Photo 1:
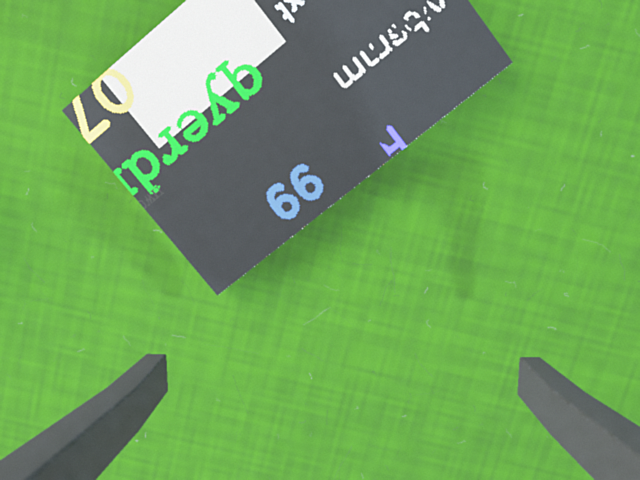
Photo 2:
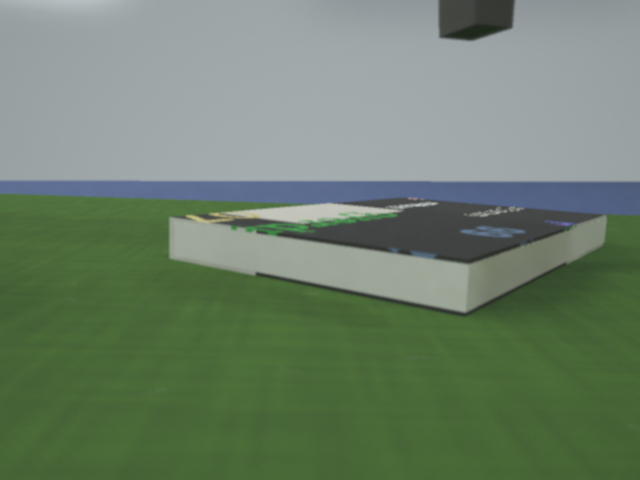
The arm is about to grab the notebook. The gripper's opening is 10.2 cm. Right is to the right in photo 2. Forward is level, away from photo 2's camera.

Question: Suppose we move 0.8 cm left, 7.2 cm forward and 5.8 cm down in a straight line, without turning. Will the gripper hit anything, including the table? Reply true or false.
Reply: true
